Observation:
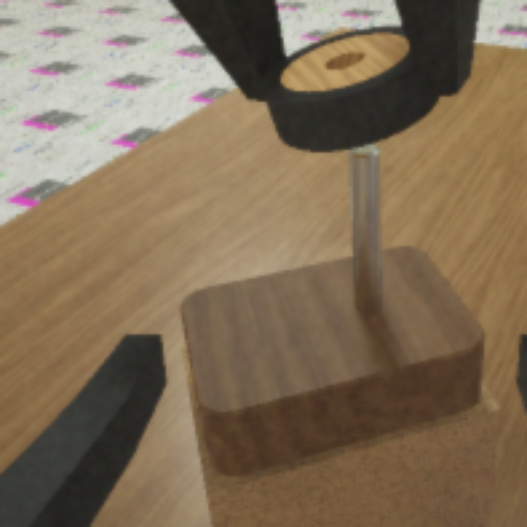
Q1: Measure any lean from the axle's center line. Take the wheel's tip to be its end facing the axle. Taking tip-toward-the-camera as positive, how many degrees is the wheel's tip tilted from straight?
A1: -2 degrees
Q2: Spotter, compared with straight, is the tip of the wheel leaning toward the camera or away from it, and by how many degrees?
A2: Away from the camera, 2°
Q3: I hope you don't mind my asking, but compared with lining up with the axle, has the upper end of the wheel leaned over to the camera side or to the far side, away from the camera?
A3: Camera side
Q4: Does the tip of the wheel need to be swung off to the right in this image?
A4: No.
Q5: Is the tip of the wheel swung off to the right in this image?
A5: Yes.
